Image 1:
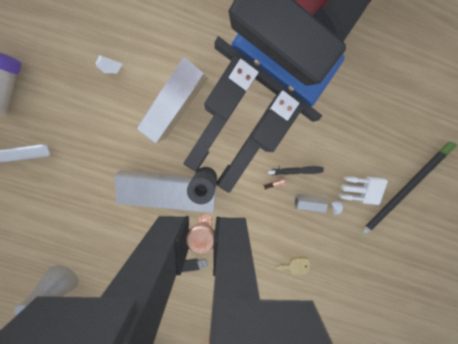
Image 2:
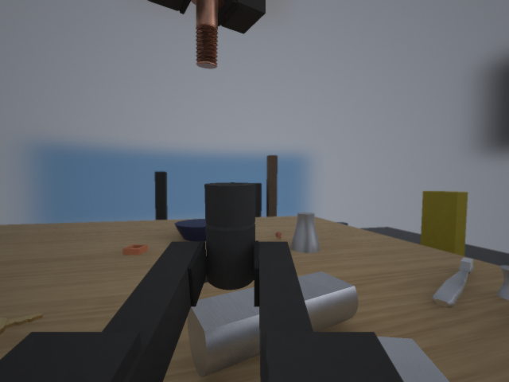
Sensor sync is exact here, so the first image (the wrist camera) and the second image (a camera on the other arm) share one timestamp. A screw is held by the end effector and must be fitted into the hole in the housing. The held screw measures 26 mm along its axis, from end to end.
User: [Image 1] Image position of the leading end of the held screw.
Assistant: (205, 220)

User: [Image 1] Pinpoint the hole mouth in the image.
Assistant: (200, 191)

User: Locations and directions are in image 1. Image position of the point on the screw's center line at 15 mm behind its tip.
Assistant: (203, 231)

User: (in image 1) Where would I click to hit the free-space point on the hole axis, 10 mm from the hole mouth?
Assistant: (198, 196)

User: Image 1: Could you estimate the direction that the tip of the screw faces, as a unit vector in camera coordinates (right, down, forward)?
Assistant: [-0.03, -0.12, 0.99]

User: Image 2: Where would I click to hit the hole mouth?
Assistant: (230, 183)

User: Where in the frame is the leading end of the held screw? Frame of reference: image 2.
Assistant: (206, 66)

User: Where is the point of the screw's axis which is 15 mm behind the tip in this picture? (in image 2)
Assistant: (207, 19)

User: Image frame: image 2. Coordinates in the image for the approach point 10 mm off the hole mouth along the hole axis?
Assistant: (229, 159)

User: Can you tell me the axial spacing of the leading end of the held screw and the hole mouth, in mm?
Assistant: 44.4 mm

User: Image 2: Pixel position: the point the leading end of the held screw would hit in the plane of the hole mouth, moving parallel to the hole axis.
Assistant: (209, 184)

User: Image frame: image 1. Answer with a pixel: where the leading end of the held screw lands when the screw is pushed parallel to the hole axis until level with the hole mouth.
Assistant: (211, 193)

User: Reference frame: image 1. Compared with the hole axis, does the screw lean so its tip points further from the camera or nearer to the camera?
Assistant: Further

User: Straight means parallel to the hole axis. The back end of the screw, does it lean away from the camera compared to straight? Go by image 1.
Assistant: No

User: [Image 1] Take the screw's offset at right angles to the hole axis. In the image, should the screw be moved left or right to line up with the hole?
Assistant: Left

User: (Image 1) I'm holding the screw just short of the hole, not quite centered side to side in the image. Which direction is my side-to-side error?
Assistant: Rightward.
